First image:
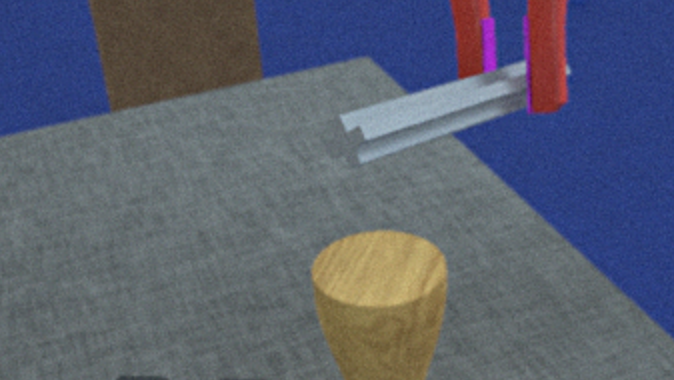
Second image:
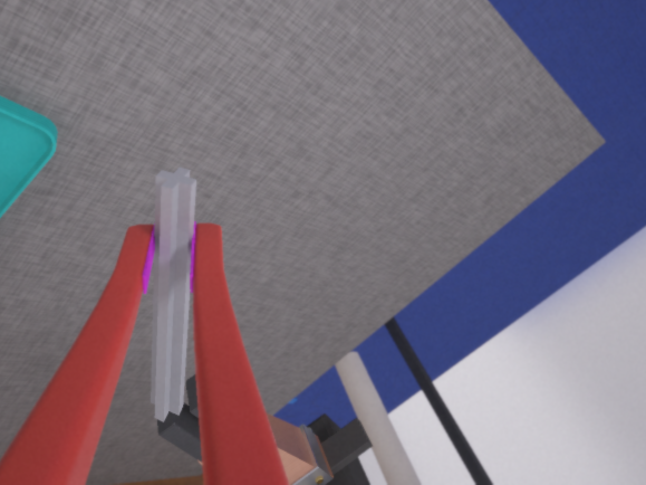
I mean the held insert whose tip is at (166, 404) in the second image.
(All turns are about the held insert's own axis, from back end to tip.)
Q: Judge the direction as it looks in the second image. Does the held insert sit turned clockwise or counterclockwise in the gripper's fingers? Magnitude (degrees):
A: 23° clockwise

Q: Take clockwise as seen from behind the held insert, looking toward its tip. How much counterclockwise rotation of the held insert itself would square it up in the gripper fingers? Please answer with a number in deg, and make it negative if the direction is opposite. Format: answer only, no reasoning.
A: 23

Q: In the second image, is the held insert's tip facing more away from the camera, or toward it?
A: away
